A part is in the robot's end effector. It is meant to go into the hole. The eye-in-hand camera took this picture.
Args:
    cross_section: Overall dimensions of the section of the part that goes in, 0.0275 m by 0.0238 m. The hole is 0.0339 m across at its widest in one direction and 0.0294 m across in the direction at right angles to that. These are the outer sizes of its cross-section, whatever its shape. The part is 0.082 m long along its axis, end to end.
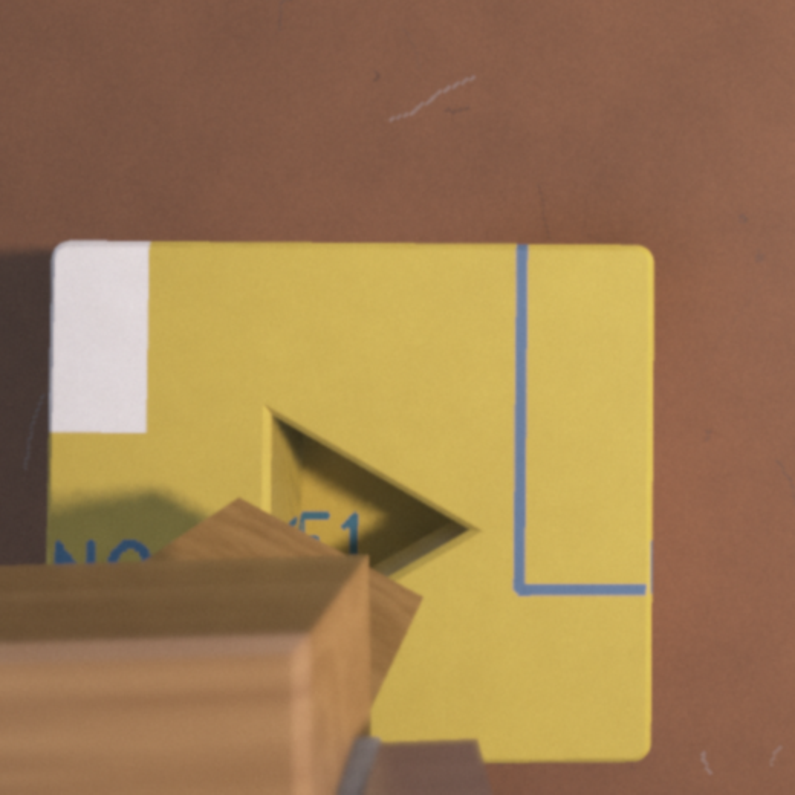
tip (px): x=301, y=600
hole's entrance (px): x=335, y=531
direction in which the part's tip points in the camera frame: [-0.05, 0.02, 1.00]
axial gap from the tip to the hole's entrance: 19.8 mm
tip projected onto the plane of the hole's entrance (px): x=332, y=565
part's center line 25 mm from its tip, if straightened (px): x=249, y=660

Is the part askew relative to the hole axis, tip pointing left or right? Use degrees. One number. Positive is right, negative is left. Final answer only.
-1

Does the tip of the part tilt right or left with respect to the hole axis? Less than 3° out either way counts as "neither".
neither

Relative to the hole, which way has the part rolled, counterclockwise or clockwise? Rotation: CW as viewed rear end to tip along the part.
counterclockwise

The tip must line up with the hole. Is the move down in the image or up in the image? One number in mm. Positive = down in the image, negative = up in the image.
-5.0

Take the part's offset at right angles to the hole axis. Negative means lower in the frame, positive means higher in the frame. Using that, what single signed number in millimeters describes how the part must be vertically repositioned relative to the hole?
+5.0 mm
